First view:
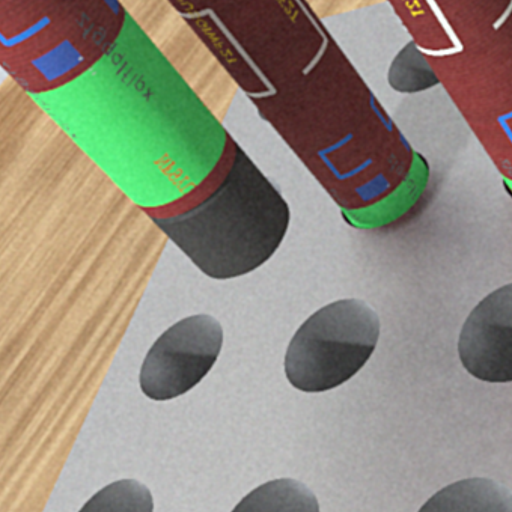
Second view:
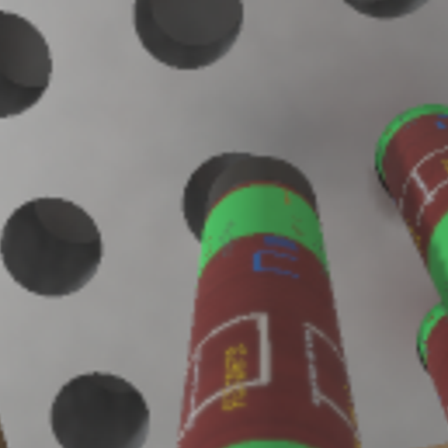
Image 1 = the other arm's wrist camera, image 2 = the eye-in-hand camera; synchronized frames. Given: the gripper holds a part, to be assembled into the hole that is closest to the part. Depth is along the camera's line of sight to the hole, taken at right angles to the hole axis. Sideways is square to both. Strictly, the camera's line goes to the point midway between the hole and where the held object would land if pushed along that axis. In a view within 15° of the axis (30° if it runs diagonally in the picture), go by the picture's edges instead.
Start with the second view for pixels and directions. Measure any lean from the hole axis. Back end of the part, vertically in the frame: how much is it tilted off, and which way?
2°, down
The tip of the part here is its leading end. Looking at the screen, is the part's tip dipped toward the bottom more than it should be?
No
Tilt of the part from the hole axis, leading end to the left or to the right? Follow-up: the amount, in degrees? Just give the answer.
0°
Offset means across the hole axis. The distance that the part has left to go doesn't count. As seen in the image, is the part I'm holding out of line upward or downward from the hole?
upward
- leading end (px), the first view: (247, 239)
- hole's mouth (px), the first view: (331, 344)
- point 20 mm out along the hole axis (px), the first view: (248, 257)
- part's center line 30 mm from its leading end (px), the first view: (101, 77)
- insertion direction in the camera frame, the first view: [0.47, 0.58, 0.66]
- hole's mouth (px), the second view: (235, 204)
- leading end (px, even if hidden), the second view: (261, 207)
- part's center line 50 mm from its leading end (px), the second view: (265, 351)
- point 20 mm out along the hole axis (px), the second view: (233, 239)
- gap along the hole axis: 18.7 mm
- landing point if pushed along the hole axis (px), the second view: (260, 177)
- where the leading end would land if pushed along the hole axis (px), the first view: (322, 319)
